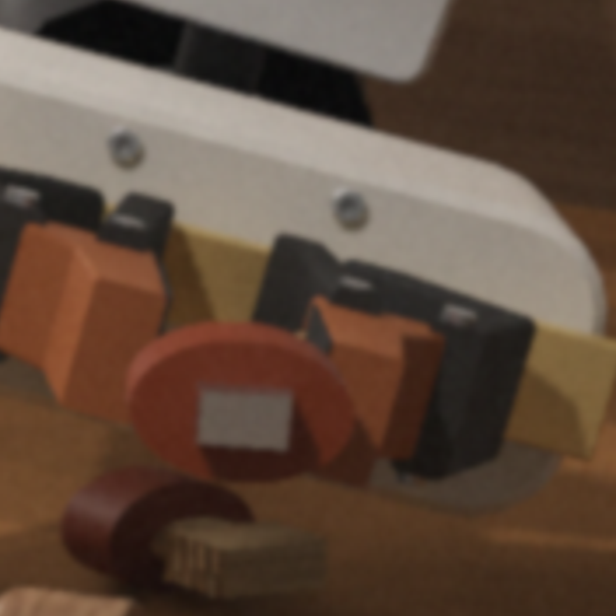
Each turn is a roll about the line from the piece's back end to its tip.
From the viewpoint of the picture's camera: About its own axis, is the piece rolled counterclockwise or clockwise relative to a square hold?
Counterclockwise
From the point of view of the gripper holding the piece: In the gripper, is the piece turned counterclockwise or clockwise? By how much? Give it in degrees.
Clockwise, 10.8°
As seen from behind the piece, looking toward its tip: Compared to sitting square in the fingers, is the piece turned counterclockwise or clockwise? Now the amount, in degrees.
Clockwise, 10.8°
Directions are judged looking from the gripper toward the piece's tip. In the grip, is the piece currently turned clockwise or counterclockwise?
Clockwise
